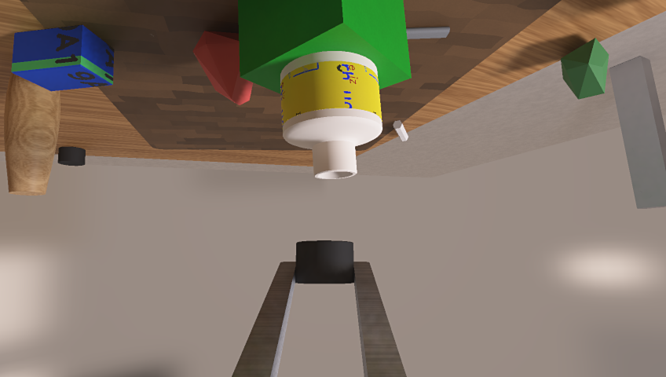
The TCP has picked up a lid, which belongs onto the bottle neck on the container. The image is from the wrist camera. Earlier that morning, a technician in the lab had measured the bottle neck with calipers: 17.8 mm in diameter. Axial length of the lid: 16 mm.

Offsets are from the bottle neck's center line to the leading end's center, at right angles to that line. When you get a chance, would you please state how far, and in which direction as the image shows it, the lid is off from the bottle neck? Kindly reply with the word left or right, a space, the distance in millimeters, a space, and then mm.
left 6.1 mm

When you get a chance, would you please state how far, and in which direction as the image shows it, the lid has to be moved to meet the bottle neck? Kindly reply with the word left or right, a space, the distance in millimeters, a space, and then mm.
right 6.1 mm

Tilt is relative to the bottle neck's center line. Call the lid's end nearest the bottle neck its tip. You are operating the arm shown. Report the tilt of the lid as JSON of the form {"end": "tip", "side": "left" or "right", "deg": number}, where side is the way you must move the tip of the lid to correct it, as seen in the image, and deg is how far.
{"end": "tip", "side": "left", "deg": 4}

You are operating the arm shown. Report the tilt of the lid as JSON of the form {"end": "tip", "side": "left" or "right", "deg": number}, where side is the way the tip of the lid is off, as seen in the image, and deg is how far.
{"end": "tip", "side": "right", "deg": 4}

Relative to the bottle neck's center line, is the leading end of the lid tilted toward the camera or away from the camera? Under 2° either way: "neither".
Away

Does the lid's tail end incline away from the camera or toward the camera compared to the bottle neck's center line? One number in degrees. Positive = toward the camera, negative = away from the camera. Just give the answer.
4

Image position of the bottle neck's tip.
(335, 175)

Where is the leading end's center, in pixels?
(324, 242)

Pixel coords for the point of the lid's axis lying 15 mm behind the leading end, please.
(324, 279)

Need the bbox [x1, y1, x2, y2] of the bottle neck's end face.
[313, 170, 356, 179]

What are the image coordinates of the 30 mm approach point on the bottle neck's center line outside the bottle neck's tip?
(340, 249)

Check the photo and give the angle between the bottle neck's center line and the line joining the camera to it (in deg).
79°

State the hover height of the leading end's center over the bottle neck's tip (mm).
27.1 mm

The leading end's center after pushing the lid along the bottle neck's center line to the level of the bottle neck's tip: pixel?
(321, 178)

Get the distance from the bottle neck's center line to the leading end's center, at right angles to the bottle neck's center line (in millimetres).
8.3 mm
